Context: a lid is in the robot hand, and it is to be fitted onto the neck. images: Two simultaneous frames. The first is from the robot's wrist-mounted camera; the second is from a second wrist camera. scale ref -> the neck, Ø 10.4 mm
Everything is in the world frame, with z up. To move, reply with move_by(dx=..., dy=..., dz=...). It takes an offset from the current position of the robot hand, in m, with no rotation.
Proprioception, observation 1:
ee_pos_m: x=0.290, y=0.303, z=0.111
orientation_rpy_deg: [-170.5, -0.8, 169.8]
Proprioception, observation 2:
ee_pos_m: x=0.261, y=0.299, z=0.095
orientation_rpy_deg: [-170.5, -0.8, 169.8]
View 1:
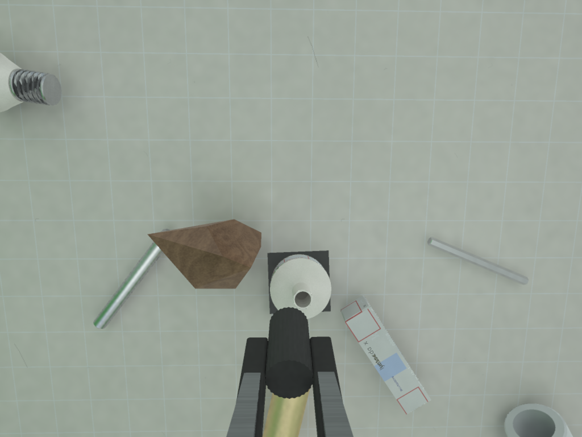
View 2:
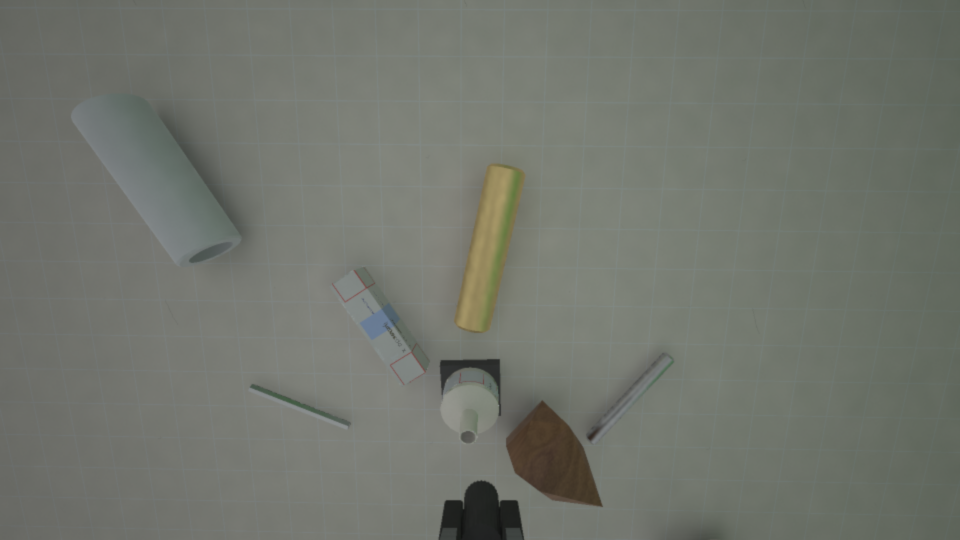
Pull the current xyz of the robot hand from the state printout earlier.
x=0.261, y=0.299, z=0.095

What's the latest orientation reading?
[-170.5, -0.8, 169.8]

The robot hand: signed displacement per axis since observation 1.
x=-0.029, y=-0.004, z=-0.016

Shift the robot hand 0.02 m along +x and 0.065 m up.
move_by(dx=0.020, dy=0.000, dz=0.065)
